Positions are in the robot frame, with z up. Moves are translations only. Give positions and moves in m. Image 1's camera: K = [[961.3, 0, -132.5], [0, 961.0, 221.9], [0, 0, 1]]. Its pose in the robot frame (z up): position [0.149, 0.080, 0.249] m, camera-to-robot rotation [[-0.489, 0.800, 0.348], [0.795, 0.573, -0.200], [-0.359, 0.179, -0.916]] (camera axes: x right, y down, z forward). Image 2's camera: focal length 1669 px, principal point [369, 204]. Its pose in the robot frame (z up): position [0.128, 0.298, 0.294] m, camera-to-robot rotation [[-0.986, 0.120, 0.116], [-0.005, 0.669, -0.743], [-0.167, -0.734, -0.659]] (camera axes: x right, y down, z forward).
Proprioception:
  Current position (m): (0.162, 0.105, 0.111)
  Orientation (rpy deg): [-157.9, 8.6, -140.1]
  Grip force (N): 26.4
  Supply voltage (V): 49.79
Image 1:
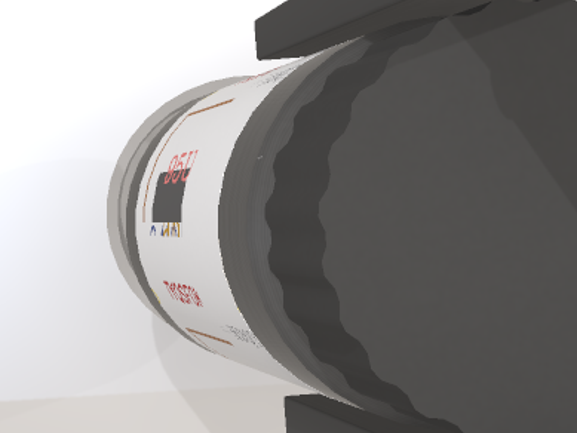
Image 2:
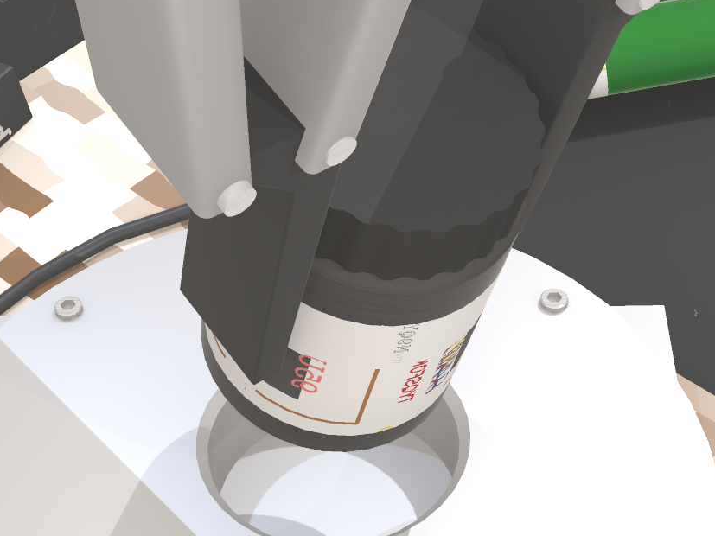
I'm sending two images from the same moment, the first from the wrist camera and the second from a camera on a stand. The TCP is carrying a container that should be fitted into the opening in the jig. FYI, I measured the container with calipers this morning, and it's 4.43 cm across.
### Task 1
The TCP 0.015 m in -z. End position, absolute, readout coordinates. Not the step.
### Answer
(0.162, 0.105, 0.096)

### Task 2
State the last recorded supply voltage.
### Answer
49.79 V
